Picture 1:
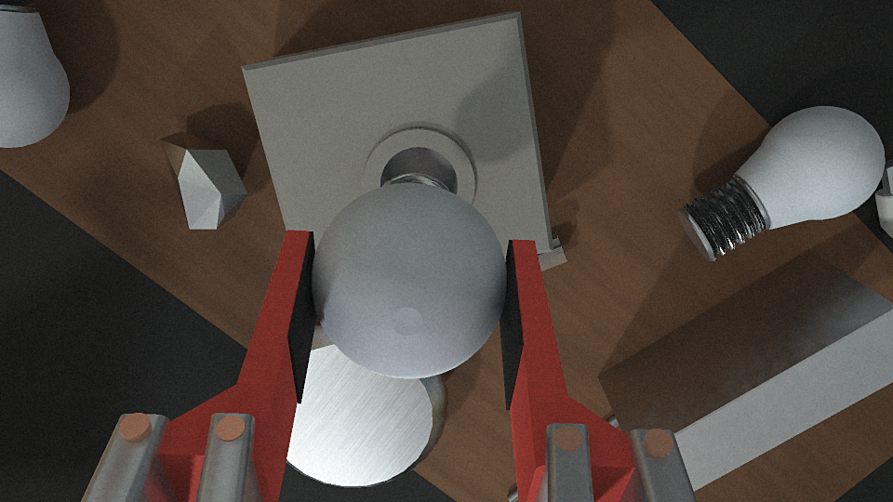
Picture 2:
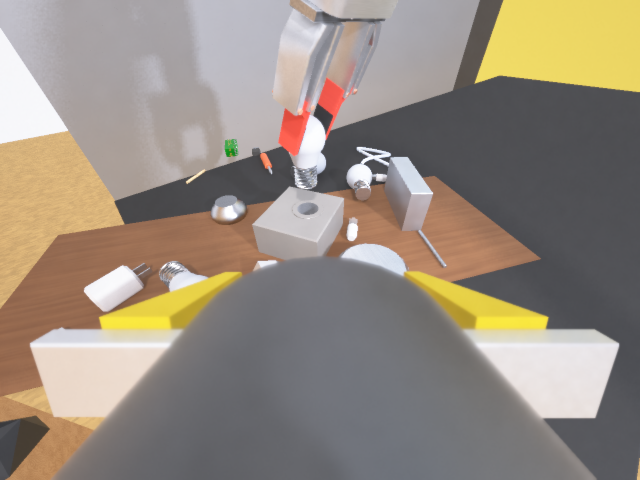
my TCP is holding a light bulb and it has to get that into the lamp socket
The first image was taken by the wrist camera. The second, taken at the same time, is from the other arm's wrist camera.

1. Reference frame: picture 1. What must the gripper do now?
It's lined up and straight, so push it straight in.
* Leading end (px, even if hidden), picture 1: [415, 212]
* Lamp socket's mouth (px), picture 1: [419, 185]
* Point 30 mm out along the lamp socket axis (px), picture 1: [416, 208]
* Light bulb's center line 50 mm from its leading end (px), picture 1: [410, 273]
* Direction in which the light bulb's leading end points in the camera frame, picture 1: [-0.02, -0.33, 0.94]
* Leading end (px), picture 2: [306, 183]
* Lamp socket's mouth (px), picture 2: [307, 208]
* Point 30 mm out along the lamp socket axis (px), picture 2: [306, 187]
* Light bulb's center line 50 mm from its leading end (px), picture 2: [304, 141]
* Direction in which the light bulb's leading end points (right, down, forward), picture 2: [0.00, 0.75, 0.66]
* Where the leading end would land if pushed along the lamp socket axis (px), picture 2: [307, 208]
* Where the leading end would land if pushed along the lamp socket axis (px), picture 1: [418, 185]
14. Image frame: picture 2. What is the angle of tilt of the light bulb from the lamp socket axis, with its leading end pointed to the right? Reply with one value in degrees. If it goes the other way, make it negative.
0
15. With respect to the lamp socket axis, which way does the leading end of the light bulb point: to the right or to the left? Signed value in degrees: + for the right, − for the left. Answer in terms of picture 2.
0
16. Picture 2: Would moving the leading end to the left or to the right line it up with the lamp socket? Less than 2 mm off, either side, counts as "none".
none
